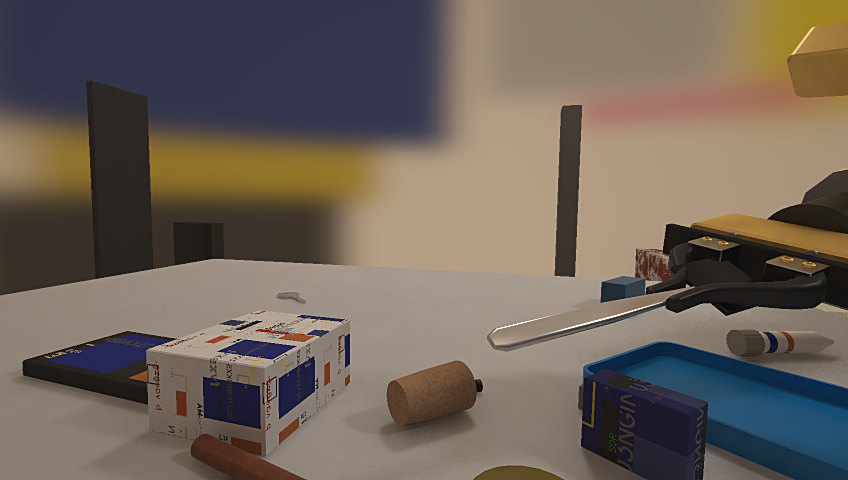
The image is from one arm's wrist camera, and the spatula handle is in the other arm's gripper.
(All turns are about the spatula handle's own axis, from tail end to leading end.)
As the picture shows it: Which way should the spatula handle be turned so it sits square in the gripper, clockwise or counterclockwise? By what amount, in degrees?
Counterclockwise, 23°
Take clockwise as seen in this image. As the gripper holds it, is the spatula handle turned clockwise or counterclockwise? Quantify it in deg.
Clockwise, 23°
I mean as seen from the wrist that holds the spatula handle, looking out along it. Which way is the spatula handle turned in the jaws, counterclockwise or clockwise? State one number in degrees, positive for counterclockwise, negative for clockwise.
+23
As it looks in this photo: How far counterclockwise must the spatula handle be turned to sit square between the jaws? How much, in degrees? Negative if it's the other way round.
+23
